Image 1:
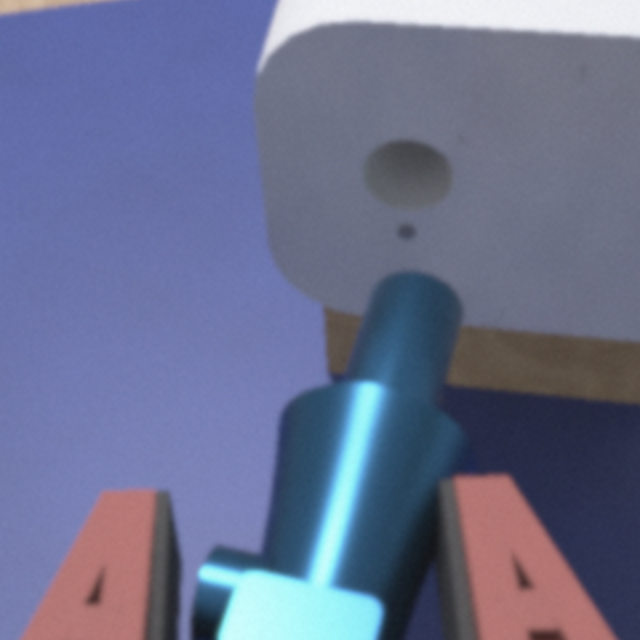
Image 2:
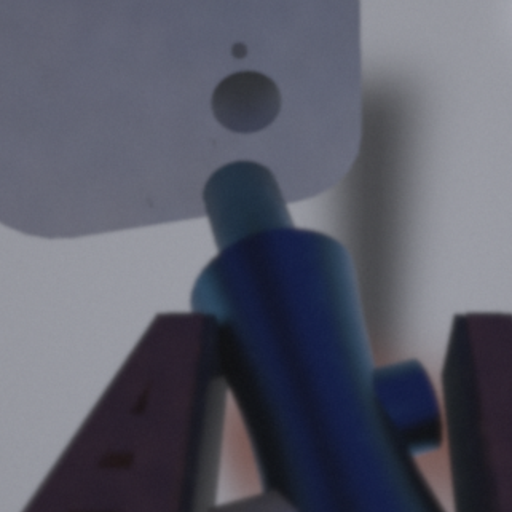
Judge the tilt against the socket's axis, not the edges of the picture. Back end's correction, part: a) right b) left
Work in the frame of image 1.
a

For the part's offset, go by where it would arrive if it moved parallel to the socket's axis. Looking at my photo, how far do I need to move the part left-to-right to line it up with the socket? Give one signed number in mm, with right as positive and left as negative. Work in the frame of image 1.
-3.0 mm
